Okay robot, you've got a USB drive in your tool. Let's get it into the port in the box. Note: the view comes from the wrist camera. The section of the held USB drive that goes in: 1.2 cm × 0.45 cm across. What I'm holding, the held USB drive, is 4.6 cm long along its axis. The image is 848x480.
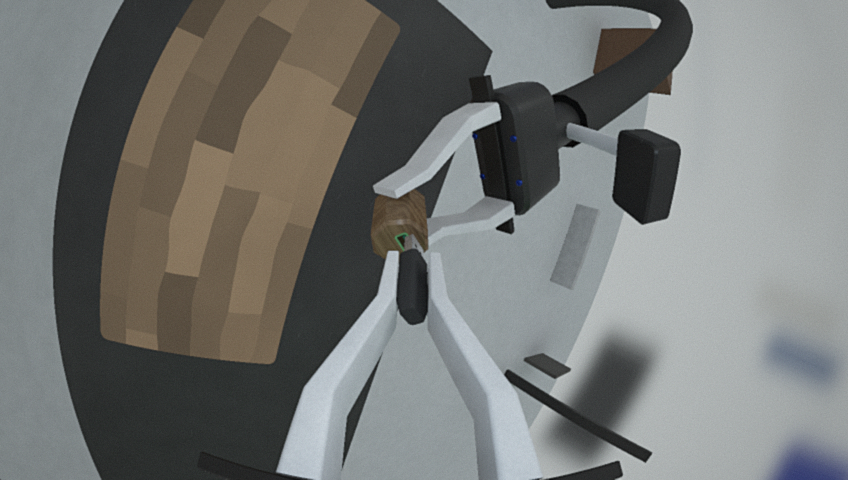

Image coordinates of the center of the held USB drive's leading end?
(414, 243)

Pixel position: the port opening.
(406, 243)

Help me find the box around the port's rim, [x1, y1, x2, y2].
[396, 233, 415, 253]

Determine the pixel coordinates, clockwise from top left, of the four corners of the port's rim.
(396, 237), (405, 233), (415, 250), (407, 253)

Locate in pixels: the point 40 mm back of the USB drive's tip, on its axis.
(412, 305)

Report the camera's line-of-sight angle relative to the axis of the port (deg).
41.1 deg

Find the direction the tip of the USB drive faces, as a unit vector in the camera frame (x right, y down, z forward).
[-0.03, -0.61, 0.79]

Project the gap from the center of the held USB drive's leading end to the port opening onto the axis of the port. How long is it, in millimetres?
3.0 mm

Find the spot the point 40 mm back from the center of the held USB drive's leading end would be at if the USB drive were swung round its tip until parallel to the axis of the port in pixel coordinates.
(417, 307)

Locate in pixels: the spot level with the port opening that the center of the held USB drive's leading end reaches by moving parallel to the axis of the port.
(414, 239)

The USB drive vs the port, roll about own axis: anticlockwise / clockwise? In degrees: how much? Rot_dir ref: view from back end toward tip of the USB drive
Anticlockwise, 1.2 deg

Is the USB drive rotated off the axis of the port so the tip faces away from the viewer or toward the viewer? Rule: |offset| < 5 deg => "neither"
neither

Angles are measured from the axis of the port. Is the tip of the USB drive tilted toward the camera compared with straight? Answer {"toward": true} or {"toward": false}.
{"toward": false}

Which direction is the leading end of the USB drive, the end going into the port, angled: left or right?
right

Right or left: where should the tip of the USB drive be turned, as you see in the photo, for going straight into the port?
left

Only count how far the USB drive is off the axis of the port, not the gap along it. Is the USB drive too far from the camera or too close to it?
Too close to the camera, by 2.6 mm.

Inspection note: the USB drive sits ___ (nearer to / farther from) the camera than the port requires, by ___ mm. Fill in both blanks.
Nearer to, 2.6 mm

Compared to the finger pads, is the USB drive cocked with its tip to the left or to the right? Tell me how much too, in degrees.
0.0 deg

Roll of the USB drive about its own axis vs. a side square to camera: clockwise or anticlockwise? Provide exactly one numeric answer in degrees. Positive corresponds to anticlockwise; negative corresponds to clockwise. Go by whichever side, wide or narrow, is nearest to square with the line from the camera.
28.4

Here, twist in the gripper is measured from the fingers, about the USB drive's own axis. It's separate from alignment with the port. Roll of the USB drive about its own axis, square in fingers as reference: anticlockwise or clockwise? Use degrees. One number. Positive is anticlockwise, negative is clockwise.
28.4
